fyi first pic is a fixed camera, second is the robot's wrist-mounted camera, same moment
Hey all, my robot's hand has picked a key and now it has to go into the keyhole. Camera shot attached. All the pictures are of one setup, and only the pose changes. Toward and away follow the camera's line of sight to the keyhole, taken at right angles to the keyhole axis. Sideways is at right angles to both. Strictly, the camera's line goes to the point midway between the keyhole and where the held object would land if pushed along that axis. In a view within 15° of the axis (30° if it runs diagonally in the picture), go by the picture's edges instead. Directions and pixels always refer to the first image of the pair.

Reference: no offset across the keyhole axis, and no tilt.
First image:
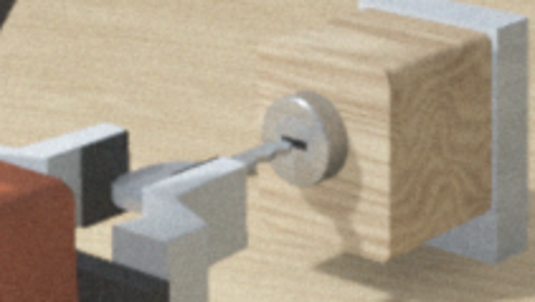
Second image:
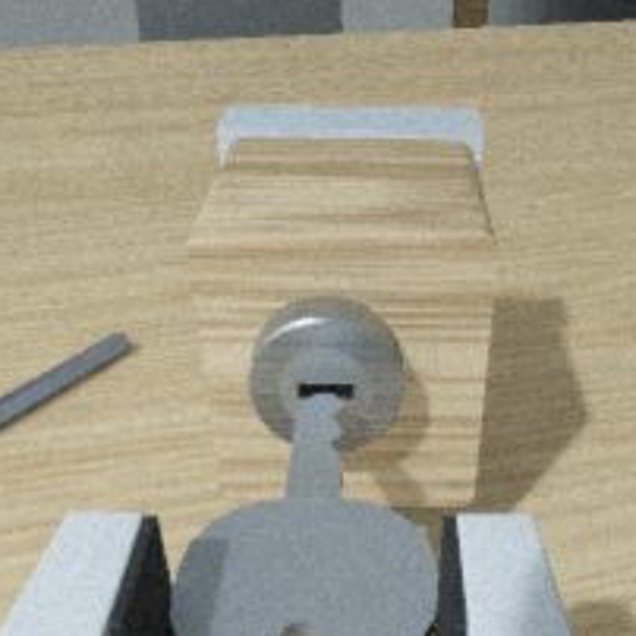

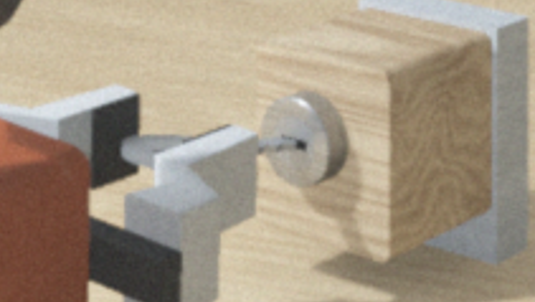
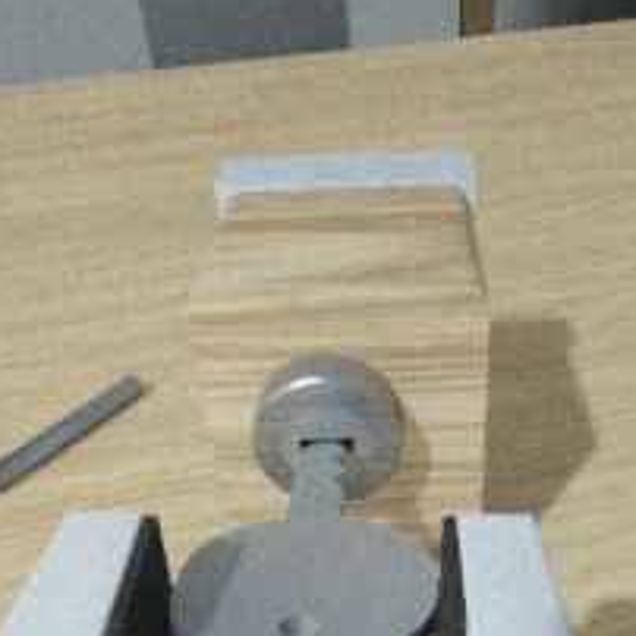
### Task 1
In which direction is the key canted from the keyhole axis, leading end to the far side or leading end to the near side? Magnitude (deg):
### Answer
far side, 6°
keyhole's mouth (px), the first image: [293, 143]
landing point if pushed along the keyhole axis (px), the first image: [294, 143]
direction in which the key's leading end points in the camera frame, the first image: [0.61, 0.09, 0.79]
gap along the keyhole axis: 0.3 mm

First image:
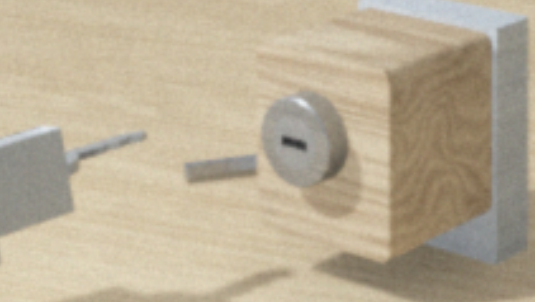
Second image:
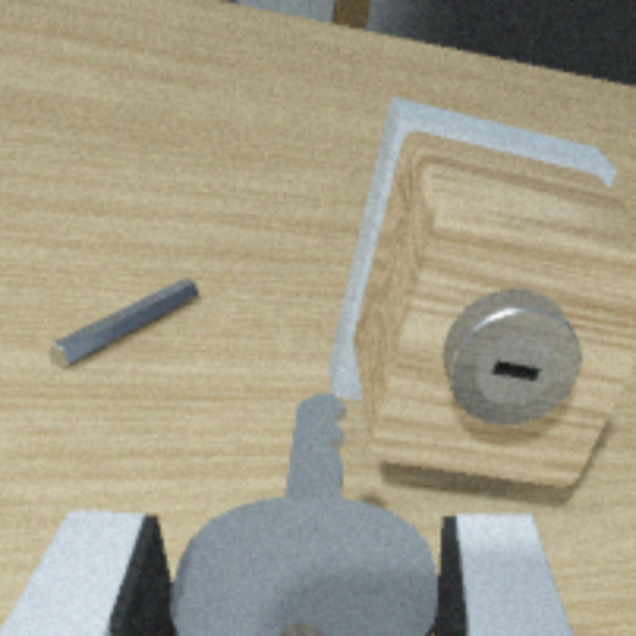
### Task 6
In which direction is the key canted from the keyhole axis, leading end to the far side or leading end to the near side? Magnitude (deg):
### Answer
near side, 5°
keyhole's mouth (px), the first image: [293, 143]
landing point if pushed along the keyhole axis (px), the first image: [194, 116]
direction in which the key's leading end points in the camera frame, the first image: [0.70, -0.10, 0.70]
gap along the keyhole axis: 17.6 mm

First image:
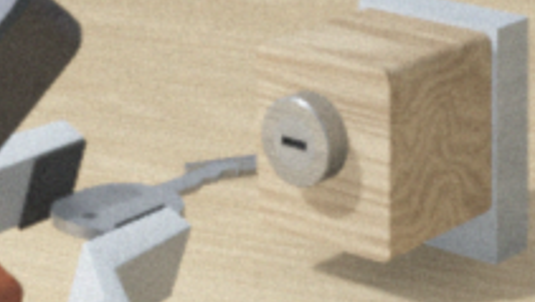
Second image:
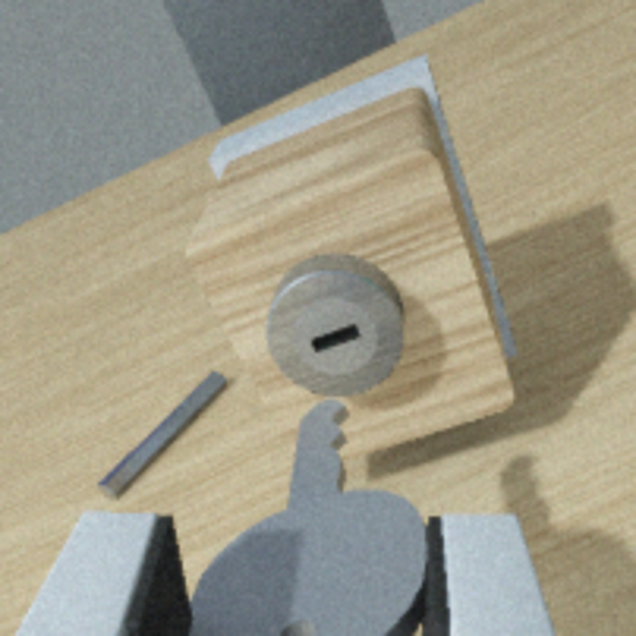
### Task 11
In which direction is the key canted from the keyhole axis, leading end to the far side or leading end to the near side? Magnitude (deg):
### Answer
0°
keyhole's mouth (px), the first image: [293, 143]
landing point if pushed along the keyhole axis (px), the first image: [293, 143]
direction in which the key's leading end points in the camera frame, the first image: [0.63, -0.10, 0.77]
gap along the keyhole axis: 20.3 mm
